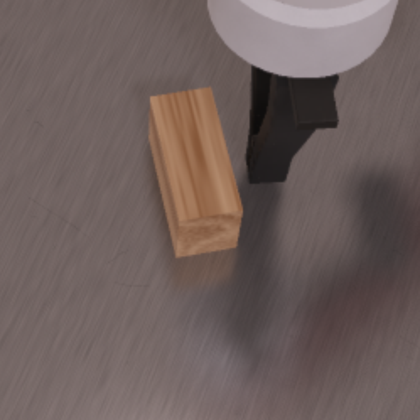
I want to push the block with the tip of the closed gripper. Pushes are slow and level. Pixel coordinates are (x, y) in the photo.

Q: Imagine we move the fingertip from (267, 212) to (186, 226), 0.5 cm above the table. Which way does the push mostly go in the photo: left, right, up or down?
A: left

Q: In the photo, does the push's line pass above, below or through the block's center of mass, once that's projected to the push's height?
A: Below it

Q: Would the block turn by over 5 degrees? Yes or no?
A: Yes
